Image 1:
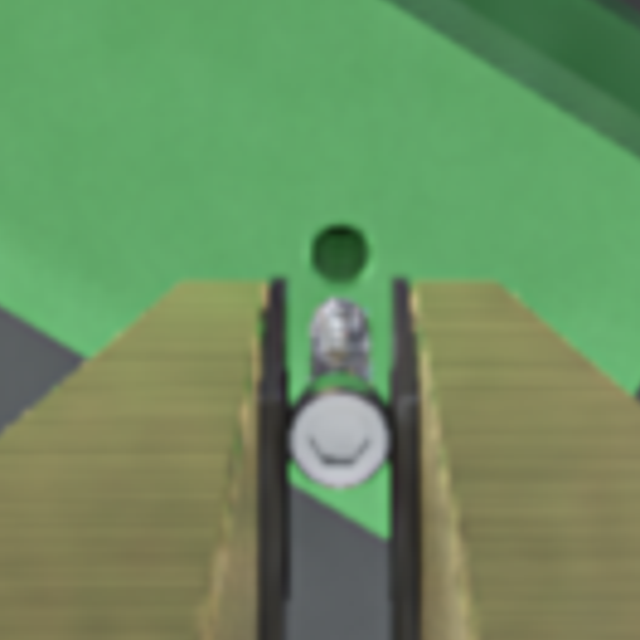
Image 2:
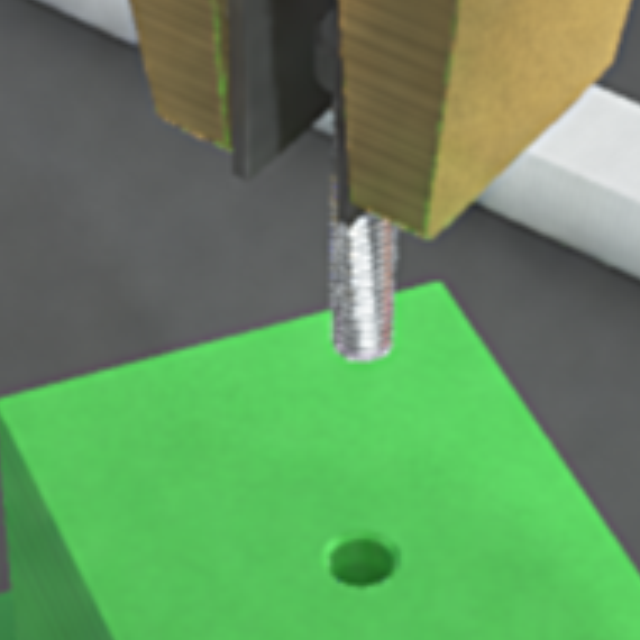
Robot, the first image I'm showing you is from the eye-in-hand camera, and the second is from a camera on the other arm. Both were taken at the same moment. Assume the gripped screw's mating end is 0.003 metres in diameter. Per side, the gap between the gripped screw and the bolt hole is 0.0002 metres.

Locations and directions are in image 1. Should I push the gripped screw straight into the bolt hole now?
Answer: Yes. It's lined up and straight, so slide it straight in.
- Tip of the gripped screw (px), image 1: (340, 324)
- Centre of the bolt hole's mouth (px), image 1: (340, 255)
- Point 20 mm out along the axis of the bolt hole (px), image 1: (340, 359)
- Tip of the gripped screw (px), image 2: (362, 342)
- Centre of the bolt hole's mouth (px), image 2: (361, 558)
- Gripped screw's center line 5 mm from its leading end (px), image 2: (363, 261)
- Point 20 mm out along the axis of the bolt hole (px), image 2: (366, 254)
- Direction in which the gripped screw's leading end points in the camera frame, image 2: [-0.03, 0.73, 0.69]
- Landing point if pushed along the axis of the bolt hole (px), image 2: (358, 561)
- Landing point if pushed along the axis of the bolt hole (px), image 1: (340, 251)
